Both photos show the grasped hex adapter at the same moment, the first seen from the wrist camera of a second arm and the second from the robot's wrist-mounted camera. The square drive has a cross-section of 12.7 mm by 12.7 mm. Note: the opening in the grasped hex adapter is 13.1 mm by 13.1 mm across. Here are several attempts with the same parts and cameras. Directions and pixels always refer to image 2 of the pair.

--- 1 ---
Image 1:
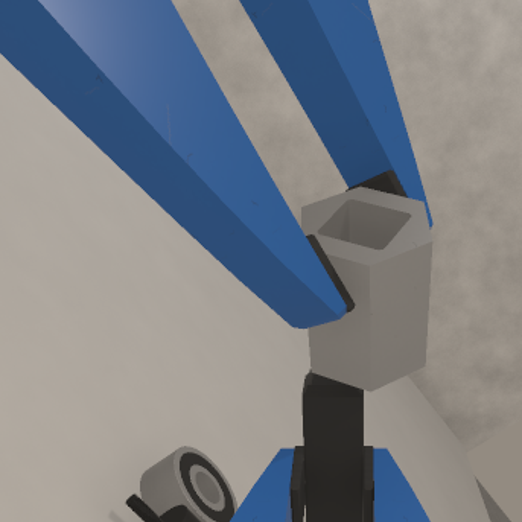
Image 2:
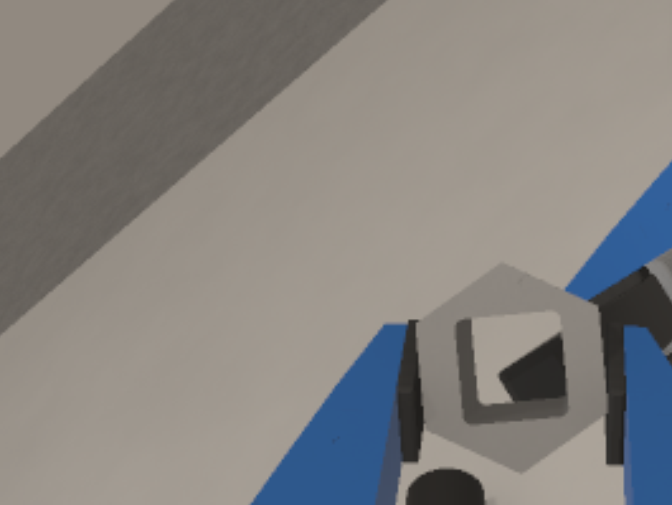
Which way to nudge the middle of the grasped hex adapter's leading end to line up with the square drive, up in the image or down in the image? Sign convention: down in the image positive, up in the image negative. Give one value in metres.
+0.007
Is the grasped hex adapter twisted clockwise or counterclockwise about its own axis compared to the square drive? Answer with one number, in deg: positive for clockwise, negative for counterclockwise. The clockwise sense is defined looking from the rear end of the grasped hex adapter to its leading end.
+26.6

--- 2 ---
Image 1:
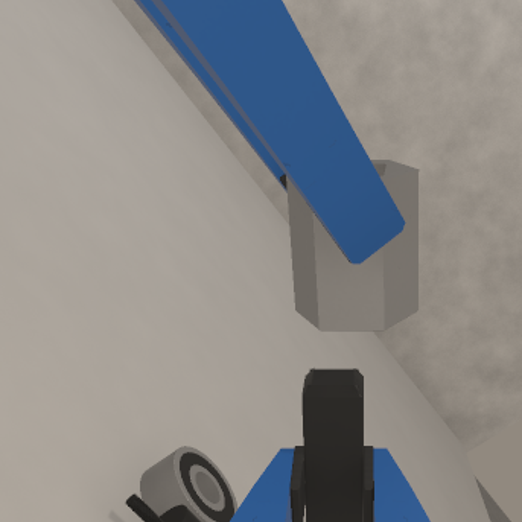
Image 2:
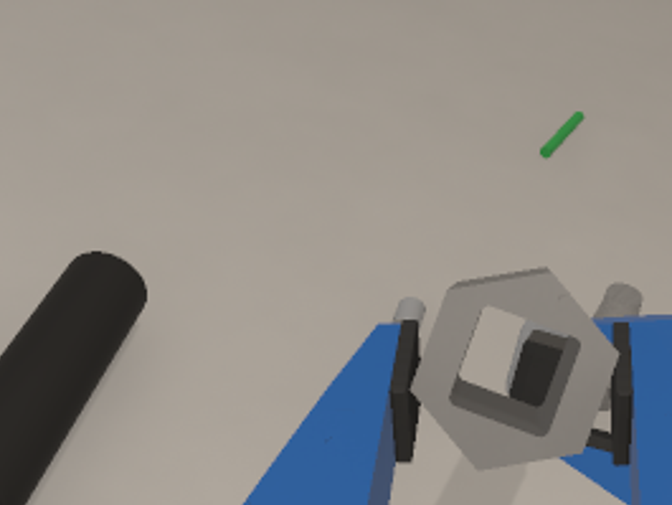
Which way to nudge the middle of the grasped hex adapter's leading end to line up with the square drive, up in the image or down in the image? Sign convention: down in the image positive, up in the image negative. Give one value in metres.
+0.007
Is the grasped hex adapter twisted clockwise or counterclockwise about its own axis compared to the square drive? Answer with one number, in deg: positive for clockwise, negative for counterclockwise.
+4.4

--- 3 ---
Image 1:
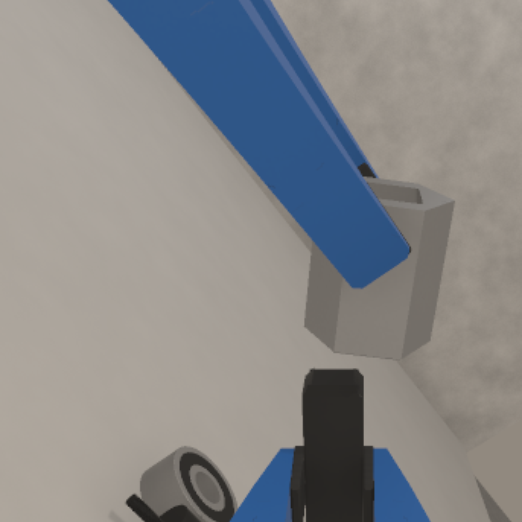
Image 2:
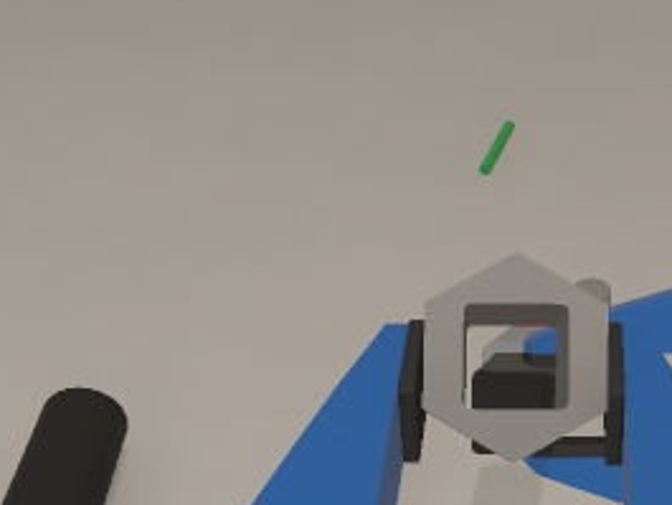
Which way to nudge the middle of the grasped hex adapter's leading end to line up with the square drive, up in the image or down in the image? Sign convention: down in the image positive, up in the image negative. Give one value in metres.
+0.007
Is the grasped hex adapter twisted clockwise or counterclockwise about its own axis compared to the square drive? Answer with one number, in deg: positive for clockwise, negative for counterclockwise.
0.0

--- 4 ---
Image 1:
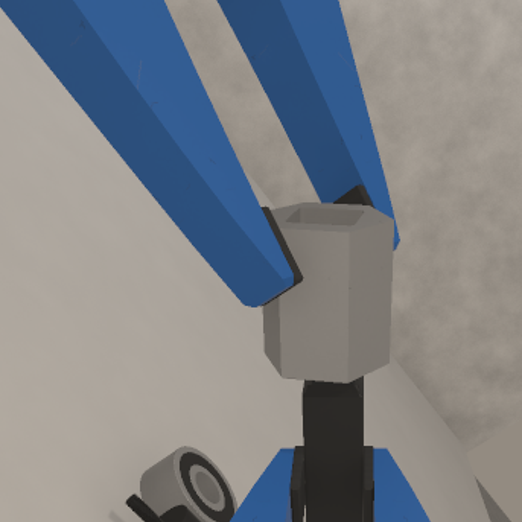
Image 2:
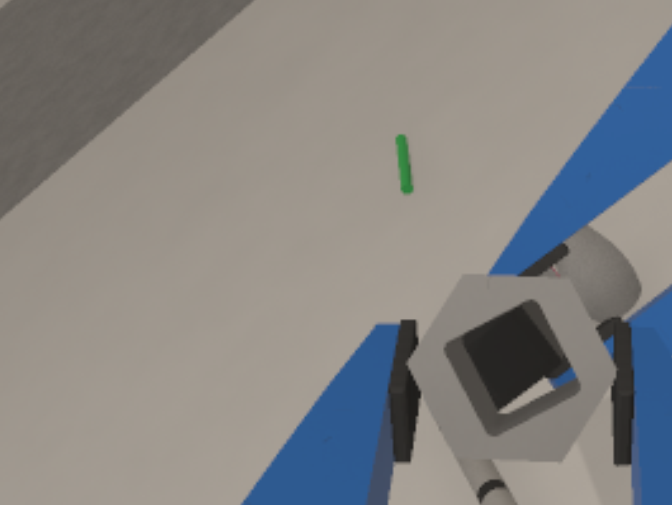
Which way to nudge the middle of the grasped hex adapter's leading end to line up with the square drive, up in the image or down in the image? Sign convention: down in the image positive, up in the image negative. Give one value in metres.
0.000
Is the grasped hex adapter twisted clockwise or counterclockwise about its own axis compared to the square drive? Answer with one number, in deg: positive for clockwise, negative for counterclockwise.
+9.2

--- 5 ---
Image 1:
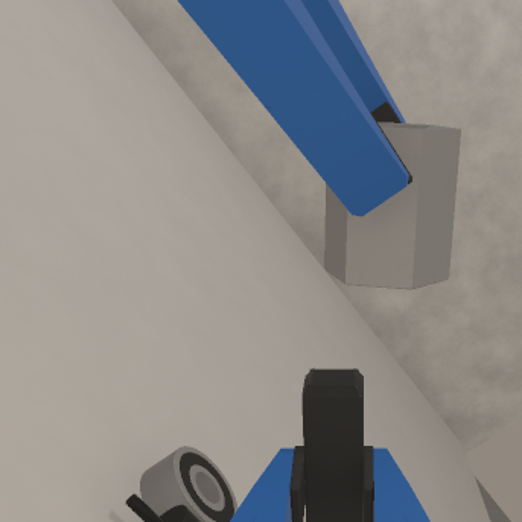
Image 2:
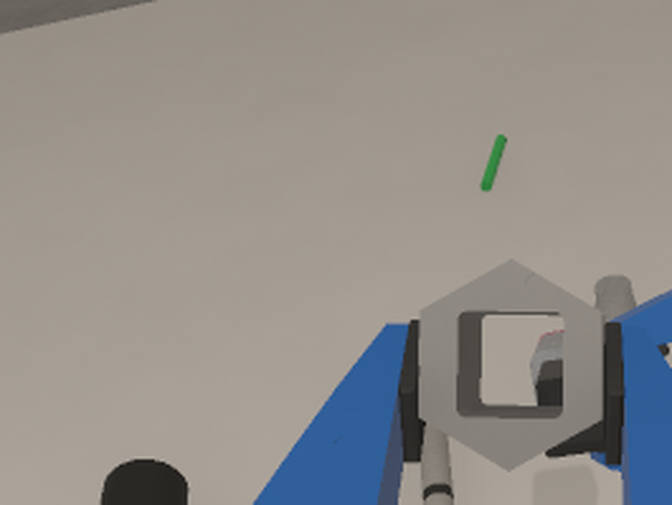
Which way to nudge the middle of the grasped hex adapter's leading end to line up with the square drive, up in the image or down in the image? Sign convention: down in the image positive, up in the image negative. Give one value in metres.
+0.010
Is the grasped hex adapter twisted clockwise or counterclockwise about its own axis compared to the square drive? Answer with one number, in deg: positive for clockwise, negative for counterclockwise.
+9.1

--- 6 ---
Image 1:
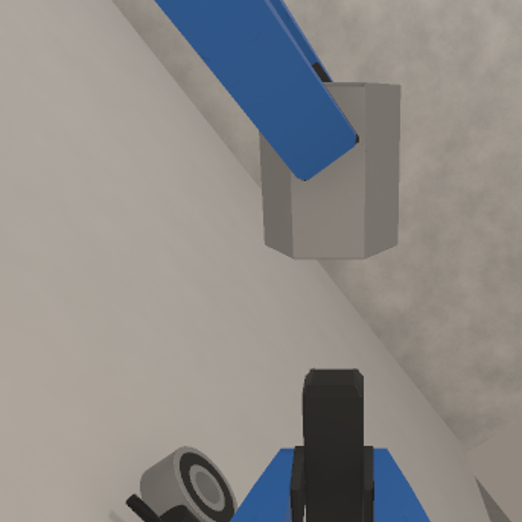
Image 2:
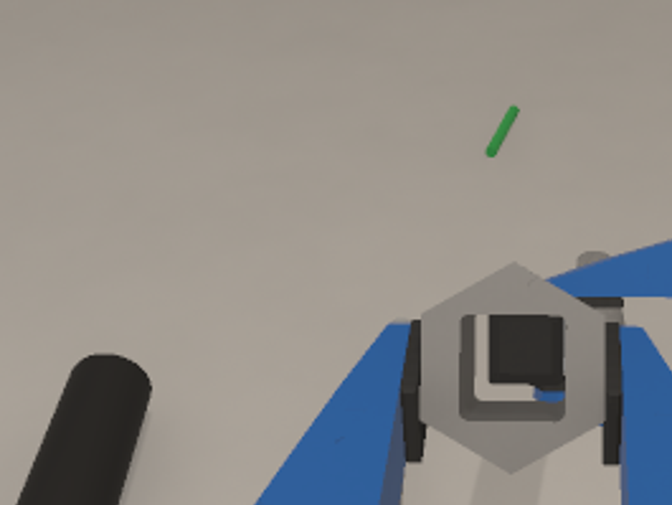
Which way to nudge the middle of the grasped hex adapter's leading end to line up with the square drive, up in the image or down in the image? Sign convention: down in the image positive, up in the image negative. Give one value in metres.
0.000
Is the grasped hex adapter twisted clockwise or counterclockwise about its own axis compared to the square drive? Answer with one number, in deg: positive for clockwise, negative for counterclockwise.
0.0
